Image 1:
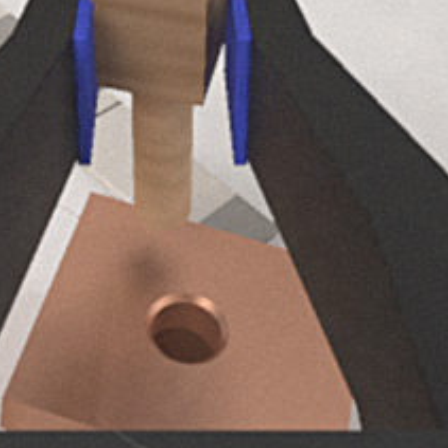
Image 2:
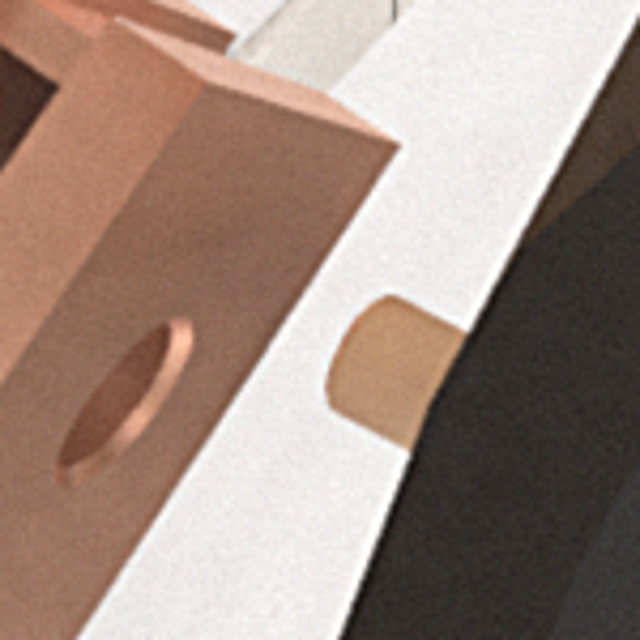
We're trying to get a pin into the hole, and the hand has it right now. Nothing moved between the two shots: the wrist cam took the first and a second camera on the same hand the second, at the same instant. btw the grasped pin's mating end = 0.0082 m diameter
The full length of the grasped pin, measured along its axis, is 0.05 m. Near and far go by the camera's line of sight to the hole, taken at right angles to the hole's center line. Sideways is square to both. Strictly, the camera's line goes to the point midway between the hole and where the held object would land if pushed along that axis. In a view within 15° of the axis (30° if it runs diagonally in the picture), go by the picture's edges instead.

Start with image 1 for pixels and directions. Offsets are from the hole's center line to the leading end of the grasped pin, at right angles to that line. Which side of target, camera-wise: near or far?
Far.
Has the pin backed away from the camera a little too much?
Yes
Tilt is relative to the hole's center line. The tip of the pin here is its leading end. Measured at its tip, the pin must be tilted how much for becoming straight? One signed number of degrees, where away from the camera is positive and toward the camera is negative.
-3.9°
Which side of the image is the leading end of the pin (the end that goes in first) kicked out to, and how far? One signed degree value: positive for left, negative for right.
-7.5°
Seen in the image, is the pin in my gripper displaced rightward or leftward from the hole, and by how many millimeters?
Leftward, 7 mm
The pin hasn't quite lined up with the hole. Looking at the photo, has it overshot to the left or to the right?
It has overshot to the left.
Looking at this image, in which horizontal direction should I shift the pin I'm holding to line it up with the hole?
To the right.
